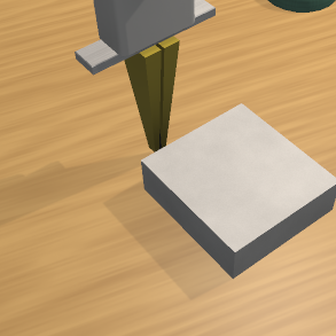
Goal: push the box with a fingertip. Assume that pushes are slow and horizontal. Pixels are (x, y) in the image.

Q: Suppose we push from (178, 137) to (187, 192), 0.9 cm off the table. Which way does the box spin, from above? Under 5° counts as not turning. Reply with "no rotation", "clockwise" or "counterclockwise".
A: counterclockwise
